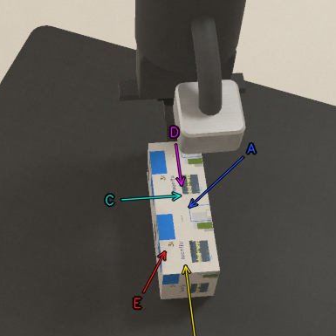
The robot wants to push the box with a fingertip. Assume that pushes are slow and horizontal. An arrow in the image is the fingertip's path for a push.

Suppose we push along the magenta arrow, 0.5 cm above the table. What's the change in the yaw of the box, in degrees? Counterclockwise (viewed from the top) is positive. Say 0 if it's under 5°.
0
